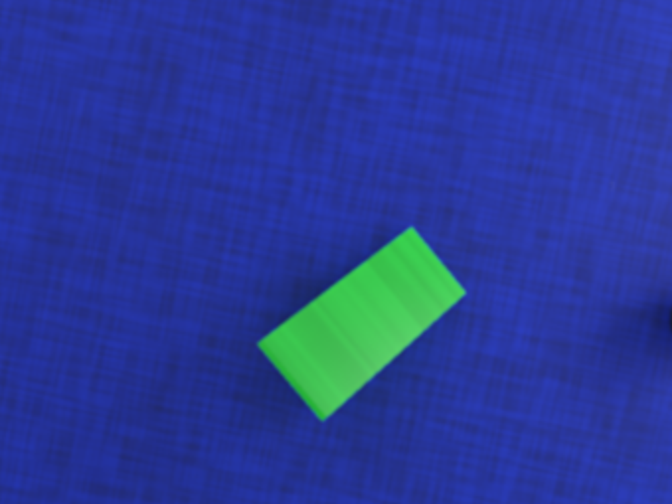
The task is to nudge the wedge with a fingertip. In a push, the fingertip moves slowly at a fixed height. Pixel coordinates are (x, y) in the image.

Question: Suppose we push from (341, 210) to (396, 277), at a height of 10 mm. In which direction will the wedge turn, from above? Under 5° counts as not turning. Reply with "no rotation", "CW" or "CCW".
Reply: CW

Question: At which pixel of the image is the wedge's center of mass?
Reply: (348, 334)
